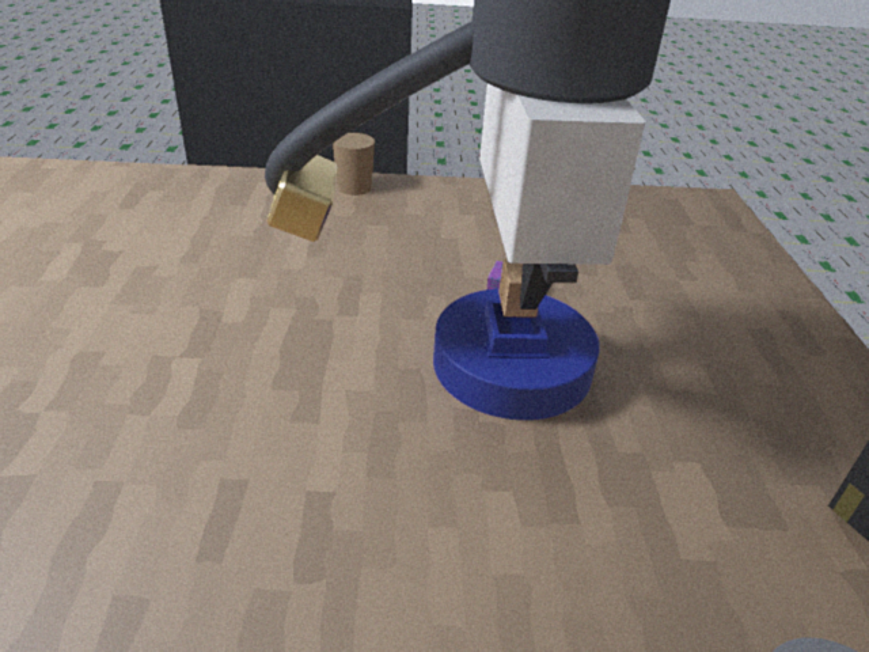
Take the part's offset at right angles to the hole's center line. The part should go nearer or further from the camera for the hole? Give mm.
Nearer, 2.1 mm.
